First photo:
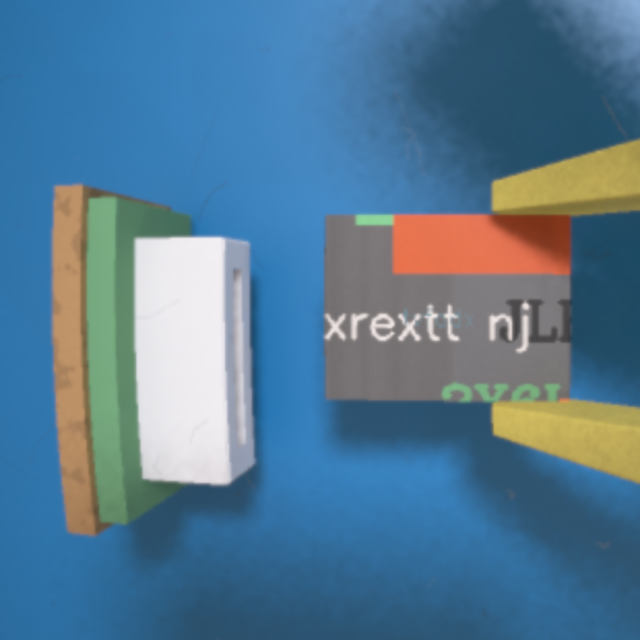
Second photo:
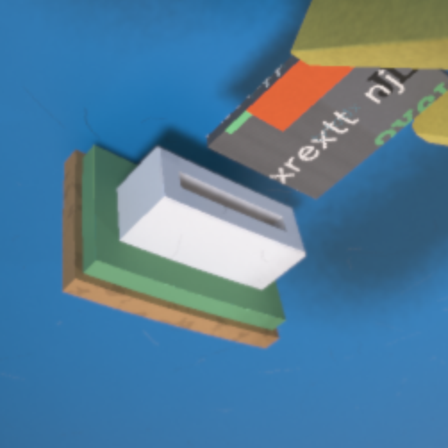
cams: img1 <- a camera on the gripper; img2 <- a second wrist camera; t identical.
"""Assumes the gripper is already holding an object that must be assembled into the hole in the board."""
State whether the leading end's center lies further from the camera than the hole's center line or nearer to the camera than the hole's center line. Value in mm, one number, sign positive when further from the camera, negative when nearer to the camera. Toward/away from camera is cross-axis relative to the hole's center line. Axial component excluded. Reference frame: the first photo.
-7.9
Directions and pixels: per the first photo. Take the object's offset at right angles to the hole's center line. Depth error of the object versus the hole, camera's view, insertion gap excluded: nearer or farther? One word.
nearer
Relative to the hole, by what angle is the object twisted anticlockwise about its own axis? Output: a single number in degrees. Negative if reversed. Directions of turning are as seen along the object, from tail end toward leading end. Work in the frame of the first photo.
0
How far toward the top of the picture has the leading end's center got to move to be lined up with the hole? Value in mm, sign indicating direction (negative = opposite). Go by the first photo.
-7.2
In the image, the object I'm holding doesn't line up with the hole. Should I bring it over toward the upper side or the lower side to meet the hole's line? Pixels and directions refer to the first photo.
lower
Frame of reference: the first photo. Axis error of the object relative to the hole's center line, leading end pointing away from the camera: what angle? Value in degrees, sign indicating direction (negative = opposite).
1
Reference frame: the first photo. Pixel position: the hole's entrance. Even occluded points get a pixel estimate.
(238, 358)
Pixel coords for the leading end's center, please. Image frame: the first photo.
(325, 307)
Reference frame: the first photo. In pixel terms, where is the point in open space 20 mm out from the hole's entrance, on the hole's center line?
(373, 360)
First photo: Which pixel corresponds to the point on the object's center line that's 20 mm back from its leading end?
(477, 307)
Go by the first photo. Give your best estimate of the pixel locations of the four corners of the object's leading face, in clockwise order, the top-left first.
(324, 214), (328, 216), (328, 396), (325, 399)
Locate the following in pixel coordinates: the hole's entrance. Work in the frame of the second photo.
(235, 203)
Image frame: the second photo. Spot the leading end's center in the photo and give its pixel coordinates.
(263, 171)
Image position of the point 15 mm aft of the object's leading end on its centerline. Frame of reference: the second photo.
(327, 114)
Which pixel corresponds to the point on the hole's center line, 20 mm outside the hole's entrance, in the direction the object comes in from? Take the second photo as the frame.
(307, 138)
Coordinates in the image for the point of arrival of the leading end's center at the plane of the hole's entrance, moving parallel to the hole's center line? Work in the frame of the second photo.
(208, 221)
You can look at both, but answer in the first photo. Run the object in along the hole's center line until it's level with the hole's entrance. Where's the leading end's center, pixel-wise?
(220, 306)
